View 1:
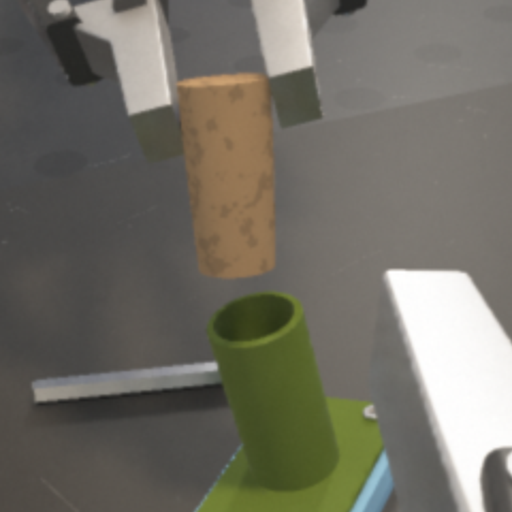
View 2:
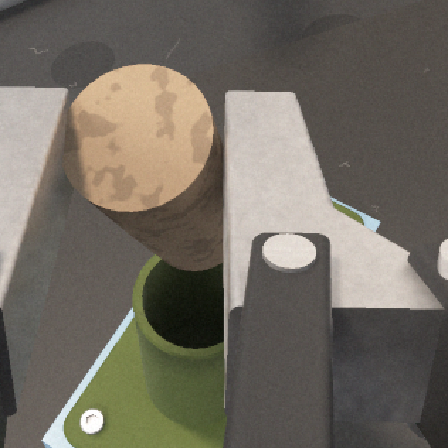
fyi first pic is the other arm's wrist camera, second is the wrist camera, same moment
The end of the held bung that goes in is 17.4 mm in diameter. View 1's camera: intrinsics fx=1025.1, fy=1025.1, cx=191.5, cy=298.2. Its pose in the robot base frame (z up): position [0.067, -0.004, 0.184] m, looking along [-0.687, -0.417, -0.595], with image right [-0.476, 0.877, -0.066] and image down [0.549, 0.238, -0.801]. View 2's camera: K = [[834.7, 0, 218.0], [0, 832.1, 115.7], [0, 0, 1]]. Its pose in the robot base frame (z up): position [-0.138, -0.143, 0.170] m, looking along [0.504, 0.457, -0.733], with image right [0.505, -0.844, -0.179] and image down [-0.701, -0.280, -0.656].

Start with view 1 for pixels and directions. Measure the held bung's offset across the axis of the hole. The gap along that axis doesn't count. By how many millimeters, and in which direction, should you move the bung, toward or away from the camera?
6 mm away from the camera
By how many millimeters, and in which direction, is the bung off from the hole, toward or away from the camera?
6 mm toward the camera
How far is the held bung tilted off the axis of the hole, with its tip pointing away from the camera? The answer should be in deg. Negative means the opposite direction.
-11.5
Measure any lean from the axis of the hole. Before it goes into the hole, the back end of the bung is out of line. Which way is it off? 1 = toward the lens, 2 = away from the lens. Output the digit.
2
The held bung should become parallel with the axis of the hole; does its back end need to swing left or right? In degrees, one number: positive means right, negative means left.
-11.4
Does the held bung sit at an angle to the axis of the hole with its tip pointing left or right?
Left
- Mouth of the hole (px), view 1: (253, 317)
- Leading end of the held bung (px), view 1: (237, 266)
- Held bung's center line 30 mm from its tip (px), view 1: (226, 120)
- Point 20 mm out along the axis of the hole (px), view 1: (230, 238)
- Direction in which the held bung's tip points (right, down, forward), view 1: [0.08, 0.95, 0.30]
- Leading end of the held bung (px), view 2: (196, 221)
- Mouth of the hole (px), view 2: (196, 296)
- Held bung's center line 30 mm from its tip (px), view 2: (151, 157)
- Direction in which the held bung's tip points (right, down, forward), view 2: [0.16, 0.38, 0.91]
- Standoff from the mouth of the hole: 16 mm
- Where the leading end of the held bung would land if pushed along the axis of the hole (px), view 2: (196, 265)
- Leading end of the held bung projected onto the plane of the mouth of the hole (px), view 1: (255, 331)
